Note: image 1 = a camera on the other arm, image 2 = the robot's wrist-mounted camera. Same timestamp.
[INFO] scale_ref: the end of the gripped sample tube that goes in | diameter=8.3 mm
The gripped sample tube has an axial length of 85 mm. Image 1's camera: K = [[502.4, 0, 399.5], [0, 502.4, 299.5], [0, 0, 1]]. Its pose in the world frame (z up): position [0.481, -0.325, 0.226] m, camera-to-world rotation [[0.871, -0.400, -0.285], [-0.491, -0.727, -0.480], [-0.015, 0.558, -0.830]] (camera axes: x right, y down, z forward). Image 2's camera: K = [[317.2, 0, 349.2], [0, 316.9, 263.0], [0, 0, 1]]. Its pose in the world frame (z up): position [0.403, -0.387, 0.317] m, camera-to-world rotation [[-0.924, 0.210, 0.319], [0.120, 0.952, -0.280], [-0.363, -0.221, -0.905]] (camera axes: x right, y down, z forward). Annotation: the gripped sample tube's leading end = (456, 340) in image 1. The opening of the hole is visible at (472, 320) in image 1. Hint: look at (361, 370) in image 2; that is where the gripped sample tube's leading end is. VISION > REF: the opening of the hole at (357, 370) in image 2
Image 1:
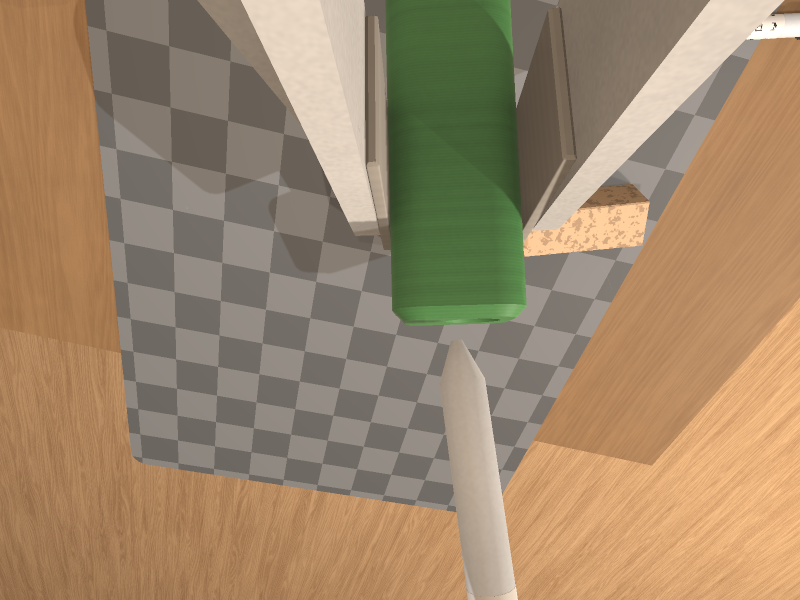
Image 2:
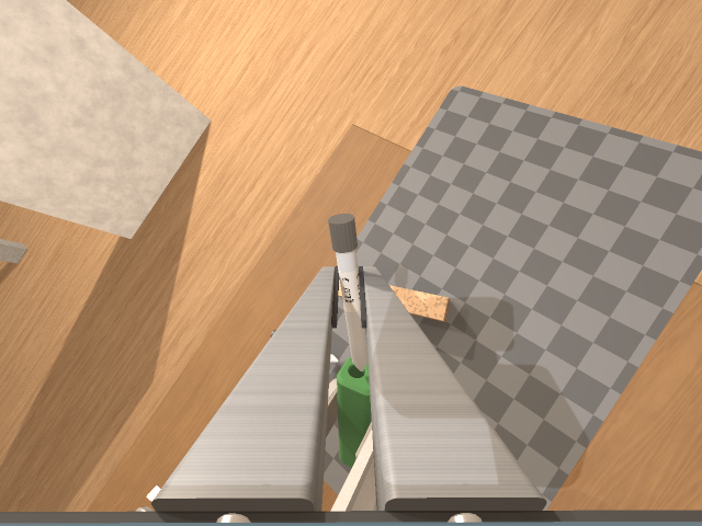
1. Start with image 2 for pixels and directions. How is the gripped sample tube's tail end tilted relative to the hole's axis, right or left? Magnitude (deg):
Left, 6.4 degrees

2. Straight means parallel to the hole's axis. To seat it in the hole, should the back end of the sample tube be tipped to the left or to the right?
right

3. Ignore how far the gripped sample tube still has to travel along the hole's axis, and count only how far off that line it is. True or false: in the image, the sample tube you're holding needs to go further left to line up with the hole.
True

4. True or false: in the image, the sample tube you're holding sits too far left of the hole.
False

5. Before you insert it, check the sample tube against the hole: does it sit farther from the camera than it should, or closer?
Closer

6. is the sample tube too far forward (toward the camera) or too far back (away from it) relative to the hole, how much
too far forward, 2.7 mm
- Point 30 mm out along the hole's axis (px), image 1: (479, 486)
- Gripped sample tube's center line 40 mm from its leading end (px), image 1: (489, 573)
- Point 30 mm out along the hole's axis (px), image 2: (357, 327)
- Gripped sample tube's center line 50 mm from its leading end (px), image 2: (351, 292)
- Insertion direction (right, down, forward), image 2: [0.00, 0.86, 0.51]
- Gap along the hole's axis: 3.6 mm
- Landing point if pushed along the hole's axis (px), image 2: (361, 374)
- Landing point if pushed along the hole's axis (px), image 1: (455, 320)
